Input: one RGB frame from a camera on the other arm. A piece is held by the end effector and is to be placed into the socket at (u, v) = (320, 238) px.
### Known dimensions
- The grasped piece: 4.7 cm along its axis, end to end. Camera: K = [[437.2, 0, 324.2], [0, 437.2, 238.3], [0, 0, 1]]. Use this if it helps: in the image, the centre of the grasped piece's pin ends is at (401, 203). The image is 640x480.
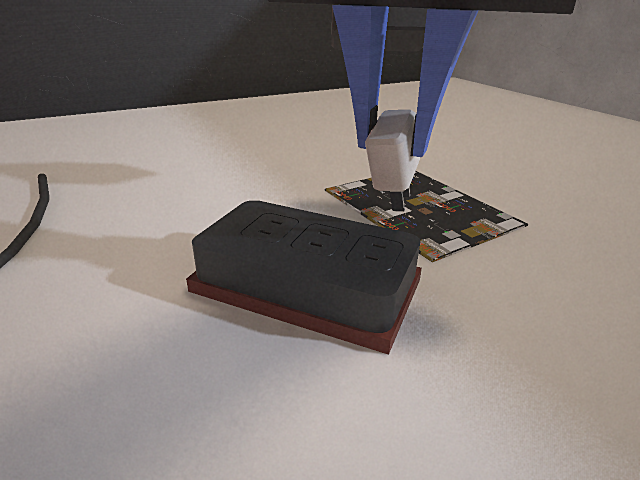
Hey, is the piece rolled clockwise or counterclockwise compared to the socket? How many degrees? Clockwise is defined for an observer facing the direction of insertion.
counterclockwise, 1°
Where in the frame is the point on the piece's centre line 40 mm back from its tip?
(392, 136)
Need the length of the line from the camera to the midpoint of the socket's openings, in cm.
23.3 cm
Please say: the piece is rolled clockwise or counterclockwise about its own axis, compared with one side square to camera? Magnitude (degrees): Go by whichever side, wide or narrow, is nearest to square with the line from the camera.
clockwise, 18°
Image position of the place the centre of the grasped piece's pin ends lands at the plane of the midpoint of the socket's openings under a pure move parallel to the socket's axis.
(398, 232)
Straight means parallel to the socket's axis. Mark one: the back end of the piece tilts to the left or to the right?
left
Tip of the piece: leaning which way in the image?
Right
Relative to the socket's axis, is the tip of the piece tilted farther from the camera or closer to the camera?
farther
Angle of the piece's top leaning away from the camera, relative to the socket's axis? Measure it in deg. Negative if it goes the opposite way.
-11
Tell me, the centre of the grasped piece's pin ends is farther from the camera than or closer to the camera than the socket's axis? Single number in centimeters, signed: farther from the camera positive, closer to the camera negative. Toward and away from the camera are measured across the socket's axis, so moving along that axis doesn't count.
1.35
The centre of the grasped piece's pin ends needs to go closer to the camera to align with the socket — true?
yes
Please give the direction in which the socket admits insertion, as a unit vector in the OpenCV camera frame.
[-0.02, 0.86, 0.50]
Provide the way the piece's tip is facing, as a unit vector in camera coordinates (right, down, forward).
[0.22, 0.75, 0.63]
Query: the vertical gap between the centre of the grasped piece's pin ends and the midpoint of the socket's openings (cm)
1.73 cm
